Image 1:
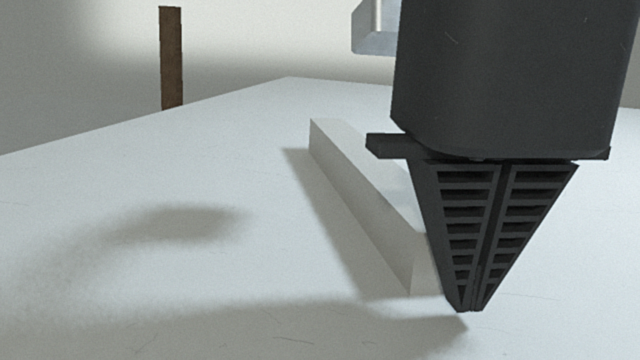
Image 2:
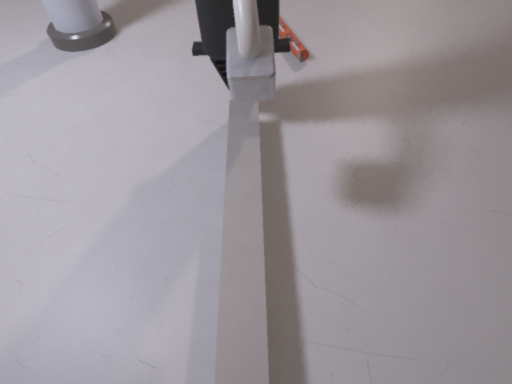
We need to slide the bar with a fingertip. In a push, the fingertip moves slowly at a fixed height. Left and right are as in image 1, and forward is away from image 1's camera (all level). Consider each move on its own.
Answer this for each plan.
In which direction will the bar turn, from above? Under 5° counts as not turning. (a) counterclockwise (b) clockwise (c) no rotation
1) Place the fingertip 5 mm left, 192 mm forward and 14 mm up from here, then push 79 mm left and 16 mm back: a
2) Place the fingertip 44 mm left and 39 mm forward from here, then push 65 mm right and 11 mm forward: a
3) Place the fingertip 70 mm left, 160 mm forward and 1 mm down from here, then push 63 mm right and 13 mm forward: b
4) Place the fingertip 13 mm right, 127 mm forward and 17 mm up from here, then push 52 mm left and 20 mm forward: c
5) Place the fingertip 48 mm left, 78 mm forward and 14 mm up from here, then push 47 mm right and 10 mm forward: a
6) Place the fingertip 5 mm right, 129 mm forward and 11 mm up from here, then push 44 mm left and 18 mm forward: c
